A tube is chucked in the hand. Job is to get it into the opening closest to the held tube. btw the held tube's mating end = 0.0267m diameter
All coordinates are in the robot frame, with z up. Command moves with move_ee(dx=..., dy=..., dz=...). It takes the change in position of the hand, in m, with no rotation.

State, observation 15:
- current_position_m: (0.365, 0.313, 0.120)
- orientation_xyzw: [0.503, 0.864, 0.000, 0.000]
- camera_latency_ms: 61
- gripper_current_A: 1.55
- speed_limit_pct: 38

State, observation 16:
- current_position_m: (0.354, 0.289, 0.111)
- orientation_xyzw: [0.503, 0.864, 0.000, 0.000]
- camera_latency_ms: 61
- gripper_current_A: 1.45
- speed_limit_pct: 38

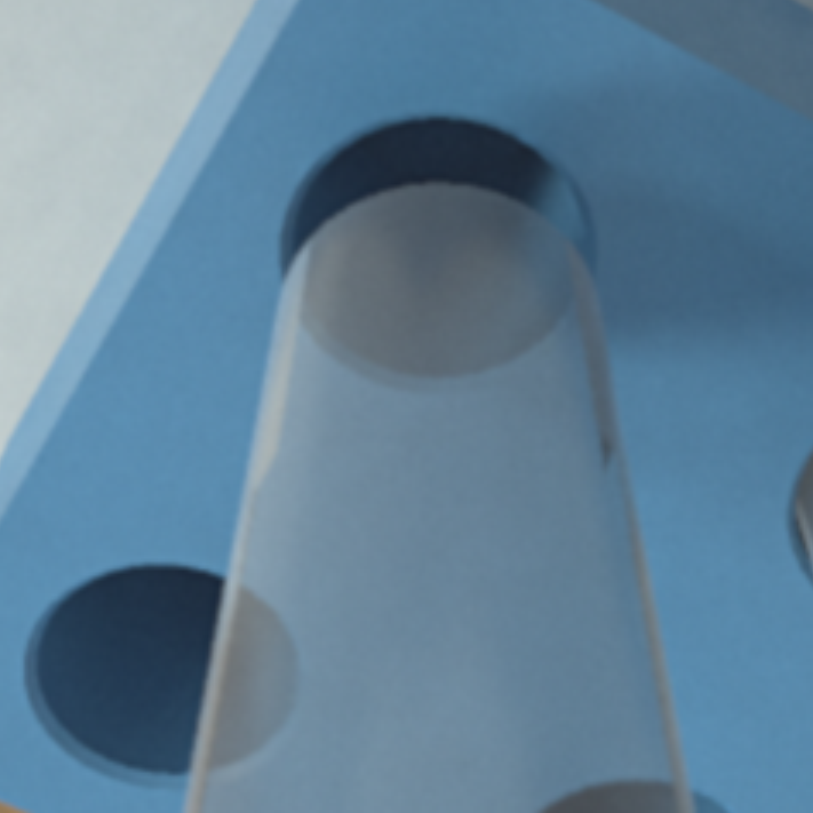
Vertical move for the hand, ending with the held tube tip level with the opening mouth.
move_ee(dx=0.000, dy=0.000, dz=-0.015)
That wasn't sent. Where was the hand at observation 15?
(0.365, 0.313, 0.120)
